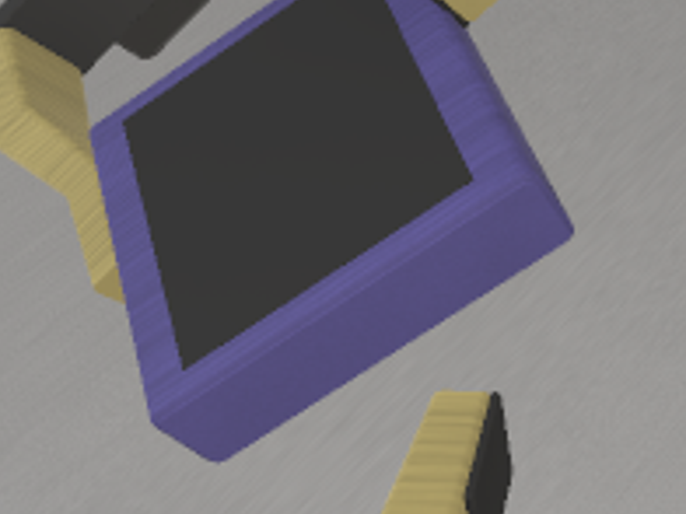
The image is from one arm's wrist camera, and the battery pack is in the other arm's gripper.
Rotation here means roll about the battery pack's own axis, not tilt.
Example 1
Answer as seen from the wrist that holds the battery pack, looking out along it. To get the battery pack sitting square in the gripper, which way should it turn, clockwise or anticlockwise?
Clockwise

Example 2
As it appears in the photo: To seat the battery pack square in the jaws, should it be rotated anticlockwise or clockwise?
Anticlockwise

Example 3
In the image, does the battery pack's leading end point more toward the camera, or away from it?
Toward

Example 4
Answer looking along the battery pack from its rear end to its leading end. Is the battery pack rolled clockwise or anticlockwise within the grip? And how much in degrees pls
Anticlockwise, 12 degrees
